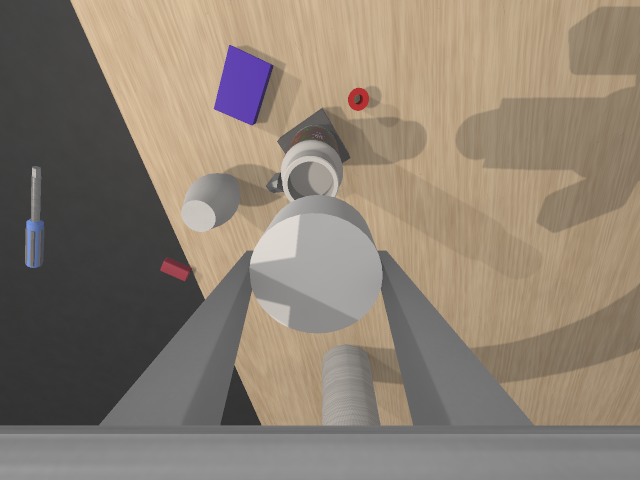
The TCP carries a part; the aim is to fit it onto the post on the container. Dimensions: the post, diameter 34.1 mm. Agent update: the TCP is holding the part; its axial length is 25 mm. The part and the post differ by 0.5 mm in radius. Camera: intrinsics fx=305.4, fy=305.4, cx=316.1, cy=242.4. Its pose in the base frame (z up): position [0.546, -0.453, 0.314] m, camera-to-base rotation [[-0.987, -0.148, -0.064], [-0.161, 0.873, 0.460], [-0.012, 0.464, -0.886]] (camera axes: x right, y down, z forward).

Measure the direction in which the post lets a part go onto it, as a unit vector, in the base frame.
[0.00, 0.00, -1.00]
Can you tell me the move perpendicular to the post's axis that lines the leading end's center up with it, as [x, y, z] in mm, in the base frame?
[5.2, 1.4, 0.0]
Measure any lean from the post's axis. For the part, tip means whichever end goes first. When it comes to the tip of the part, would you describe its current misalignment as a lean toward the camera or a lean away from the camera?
Away
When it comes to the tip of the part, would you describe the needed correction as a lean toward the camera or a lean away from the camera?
Toward
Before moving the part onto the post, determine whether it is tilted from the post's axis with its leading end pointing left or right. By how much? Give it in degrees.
3° right
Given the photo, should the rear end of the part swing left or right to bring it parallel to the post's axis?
Right
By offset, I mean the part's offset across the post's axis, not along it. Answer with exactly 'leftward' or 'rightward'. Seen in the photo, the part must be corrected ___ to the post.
leftward
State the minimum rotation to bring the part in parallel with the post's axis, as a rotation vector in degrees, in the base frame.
[-7, -3, 0]
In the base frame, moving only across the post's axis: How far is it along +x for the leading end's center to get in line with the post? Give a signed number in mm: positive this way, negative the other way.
5.2
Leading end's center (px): [318, 247]
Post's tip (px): [310, 184]
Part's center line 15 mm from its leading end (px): [316, 263]
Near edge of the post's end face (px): [312, 157]
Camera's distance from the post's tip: 18.7 cm
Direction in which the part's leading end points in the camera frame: [0.05, -0.35, 0.94]
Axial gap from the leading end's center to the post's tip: 79.7 mm
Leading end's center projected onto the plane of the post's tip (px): [319, 183]
